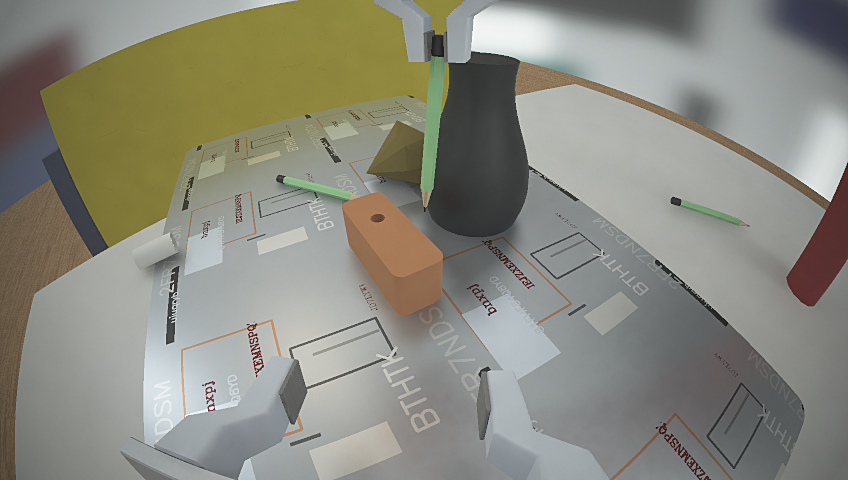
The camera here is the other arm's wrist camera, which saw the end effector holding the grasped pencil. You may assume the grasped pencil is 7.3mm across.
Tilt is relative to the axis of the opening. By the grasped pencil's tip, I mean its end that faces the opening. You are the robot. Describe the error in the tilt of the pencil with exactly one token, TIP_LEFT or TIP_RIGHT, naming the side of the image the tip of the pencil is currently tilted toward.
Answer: TIP_LEFT

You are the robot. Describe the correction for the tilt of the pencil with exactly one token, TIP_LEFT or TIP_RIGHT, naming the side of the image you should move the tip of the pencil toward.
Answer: TIP_RIGHT

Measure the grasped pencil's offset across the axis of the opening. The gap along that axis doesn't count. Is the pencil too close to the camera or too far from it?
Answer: Too far

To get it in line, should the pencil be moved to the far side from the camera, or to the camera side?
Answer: To the camera side, 3 mm.

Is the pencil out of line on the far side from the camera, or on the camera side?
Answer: On the far side from the camera, 3 mm.

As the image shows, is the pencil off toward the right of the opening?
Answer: Yes

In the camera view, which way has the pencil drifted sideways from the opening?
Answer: To the right

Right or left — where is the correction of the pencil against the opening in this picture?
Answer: Left
